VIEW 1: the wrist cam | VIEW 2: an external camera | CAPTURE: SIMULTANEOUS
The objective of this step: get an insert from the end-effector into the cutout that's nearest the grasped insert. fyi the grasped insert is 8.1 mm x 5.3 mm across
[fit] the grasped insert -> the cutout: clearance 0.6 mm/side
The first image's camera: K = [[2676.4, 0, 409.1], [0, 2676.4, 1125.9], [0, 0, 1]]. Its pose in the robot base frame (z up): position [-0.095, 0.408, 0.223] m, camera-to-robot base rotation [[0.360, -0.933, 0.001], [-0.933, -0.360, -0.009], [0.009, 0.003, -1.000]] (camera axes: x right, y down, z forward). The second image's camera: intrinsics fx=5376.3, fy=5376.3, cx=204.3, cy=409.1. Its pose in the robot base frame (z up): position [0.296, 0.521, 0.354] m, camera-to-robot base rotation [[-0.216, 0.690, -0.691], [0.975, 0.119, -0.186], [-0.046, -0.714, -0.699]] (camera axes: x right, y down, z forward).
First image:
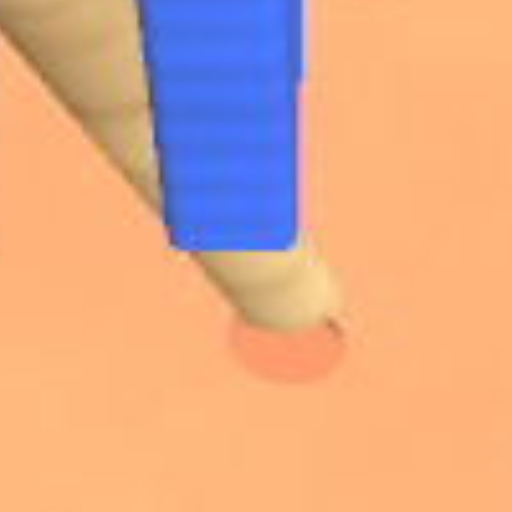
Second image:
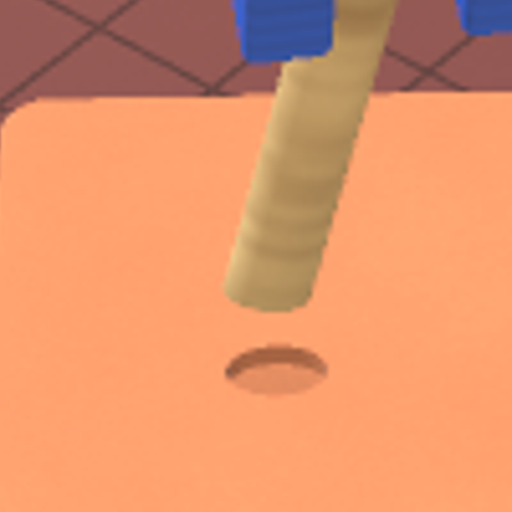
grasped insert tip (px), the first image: [288, 296]
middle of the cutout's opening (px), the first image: [285, 342]
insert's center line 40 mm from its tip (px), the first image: [104, 60]
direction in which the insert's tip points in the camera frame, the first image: [0.22, 0.04, 0.97]
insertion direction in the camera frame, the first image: [-0.01, 0.00, 1.00]
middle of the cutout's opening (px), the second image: [277, 370]
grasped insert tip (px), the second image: [267, 291]
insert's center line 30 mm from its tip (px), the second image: [337, 40]
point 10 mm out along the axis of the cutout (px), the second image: [272, 290]
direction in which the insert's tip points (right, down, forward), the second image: [-0.19, 0.69, 0.69]
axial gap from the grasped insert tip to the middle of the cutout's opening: 10 mm
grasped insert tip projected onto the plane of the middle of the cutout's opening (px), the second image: [271, 374]
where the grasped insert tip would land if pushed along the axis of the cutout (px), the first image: [293, 337]
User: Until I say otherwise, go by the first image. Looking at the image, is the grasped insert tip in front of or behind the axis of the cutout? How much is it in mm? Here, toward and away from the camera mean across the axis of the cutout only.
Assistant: 0 mm
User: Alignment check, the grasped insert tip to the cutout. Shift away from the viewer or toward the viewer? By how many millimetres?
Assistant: 0 mm
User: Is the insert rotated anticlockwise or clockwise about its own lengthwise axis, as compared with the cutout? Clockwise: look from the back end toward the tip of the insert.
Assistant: anticlockwise
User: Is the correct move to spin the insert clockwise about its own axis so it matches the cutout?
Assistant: yes
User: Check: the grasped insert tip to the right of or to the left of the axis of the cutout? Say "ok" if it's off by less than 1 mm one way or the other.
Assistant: ok
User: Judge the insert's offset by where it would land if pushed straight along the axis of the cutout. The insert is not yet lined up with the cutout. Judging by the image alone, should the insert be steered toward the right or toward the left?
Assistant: Toward the left
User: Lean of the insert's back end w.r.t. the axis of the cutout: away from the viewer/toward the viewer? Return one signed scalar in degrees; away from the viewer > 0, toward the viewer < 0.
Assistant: 4
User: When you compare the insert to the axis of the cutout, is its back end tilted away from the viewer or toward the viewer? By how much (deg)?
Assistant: away, 4°
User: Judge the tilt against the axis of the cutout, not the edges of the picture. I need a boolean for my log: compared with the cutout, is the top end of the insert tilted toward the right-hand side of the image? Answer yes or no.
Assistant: no
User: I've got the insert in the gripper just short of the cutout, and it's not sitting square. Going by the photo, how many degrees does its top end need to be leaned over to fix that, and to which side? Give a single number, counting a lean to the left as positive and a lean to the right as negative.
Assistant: -13°
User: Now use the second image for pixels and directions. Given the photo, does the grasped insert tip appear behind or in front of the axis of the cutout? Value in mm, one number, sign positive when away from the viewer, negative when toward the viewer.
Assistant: 0
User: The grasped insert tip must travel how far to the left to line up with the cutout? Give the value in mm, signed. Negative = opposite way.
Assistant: -1
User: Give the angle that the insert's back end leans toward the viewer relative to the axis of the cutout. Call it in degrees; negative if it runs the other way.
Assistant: 1
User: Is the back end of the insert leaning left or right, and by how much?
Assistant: Right, 14°
